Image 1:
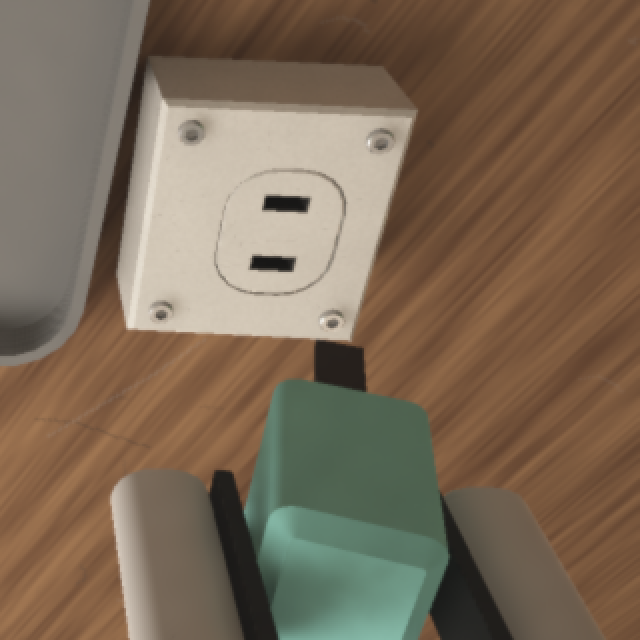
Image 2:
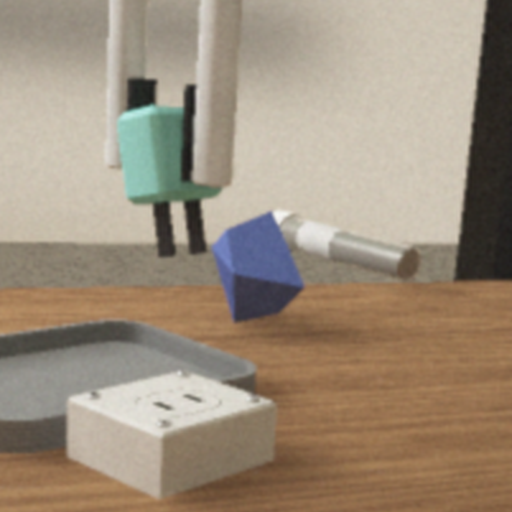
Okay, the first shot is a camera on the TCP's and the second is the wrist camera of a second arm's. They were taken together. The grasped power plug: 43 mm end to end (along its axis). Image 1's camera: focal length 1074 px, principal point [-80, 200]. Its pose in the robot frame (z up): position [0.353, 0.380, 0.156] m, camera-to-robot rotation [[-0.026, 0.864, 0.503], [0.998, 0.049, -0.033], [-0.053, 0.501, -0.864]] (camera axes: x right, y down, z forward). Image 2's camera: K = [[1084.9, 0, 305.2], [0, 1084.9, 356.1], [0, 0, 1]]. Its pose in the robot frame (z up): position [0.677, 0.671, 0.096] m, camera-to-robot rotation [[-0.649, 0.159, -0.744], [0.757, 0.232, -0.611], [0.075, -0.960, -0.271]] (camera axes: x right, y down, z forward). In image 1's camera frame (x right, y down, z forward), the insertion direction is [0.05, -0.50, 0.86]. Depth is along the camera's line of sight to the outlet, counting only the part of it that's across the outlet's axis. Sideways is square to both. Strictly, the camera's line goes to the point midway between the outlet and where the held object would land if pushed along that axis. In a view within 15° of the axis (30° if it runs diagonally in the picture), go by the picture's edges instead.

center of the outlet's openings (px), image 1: [279, 234]
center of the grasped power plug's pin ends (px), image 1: [328, 381]
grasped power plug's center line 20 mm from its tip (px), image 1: [331, 477]
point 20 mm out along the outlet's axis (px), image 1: [308, 298]
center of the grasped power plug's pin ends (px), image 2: [183, 255]
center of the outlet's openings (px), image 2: [178, 402]
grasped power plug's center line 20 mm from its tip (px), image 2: [174, 189]
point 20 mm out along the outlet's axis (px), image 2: [181, 339]
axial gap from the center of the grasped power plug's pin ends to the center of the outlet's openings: 45.1 mm
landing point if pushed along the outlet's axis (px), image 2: [176, 396]
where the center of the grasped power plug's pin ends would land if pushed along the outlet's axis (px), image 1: [259, 218]
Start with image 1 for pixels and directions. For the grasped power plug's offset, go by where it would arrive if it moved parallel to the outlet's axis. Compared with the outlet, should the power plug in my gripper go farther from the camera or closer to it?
It should go farther from the camera.
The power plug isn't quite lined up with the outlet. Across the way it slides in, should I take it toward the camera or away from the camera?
away
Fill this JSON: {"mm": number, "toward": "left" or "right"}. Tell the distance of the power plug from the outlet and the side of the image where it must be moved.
{"mm": 2.1, "toward": "right"}
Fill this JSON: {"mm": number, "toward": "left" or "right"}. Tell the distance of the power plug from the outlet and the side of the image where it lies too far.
{"mm": 2.1, "toward": "left"}
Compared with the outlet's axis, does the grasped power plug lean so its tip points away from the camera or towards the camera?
away
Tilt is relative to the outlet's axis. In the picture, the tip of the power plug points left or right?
right
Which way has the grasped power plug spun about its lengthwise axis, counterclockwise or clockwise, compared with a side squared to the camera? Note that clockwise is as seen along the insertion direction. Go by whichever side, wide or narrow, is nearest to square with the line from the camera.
clockwise
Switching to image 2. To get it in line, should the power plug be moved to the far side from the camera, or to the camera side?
To the camera side, 5.2 mm.
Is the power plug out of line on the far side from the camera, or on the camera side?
On the far side from the camera, 5.2 mm.
